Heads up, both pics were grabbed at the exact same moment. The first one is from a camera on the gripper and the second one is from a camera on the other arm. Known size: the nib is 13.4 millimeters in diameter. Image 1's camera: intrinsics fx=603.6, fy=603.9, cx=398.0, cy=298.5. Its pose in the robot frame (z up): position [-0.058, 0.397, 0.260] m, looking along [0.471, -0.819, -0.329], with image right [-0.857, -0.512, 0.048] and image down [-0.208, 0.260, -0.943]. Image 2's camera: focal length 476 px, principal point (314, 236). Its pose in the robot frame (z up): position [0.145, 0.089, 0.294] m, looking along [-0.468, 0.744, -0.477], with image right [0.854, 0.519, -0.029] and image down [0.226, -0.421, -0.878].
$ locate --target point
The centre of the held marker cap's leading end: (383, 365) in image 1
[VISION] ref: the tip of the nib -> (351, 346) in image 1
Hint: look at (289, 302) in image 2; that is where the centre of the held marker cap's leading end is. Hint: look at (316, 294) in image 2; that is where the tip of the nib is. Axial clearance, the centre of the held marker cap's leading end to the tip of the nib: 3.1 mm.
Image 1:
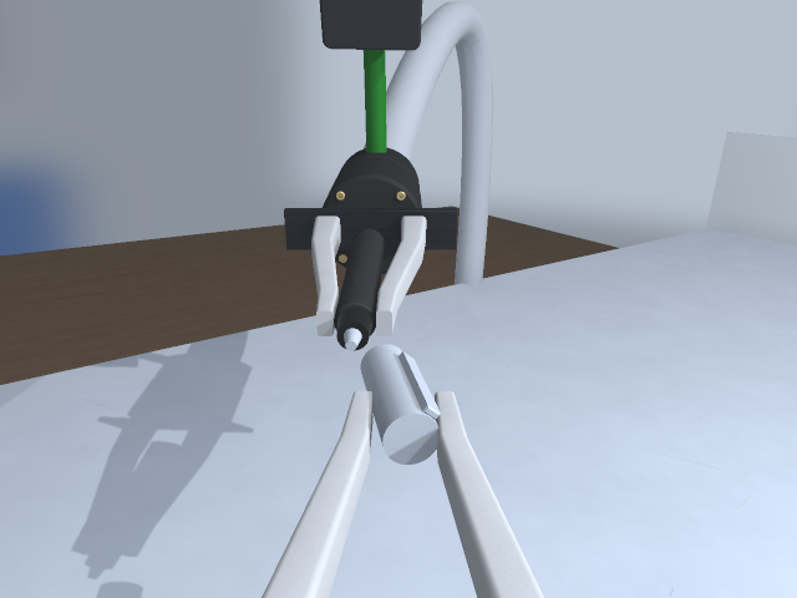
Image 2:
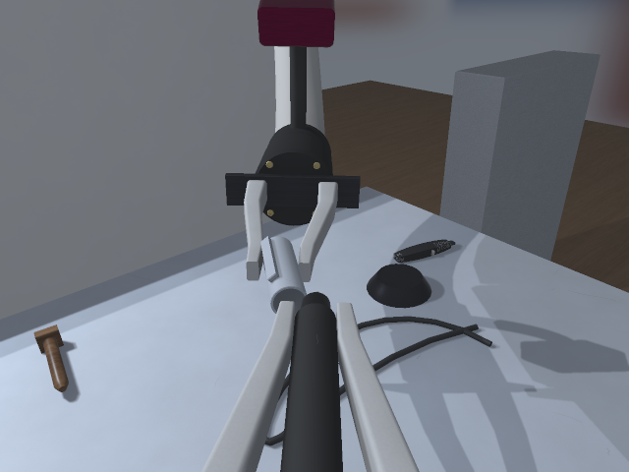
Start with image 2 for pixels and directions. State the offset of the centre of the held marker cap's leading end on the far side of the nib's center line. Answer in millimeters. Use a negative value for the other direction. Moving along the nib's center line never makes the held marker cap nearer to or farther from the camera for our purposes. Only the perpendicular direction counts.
6.7

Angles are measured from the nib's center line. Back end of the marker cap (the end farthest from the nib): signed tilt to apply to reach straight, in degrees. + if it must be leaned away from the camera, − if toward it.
3°

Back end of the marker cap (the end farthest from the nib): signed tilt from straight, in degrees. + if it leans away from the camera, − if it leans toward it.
-3°

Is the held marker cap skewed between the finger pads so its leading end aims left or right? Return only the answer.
right

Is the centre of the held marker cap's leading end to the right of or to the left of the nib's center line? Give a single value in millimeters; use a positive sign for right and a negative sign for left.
-11.5

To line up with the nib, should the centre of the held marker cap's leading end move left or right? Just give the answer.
right

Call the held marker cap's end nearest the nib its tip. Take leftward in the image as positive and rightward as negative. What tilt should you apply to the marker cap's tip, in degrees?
12°

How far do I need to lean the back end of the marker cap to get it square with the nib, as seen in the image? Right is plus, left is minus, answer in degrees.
12°
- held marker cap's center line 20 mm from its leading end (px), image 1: (394, 392)
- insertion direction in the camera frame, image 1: [0.01, -0.40, 0.92]
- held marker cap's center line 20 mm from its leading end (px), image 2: (283, 278)
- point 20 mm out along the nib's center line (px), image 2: (316, 272)
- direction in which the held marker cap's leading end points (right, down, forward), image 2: [0.18, 0.46, -0.87]
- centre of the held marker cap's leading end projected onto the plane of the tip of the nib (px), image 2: (289, 306)
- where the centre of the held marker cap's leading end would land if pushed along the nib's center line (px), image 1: (384, 361)
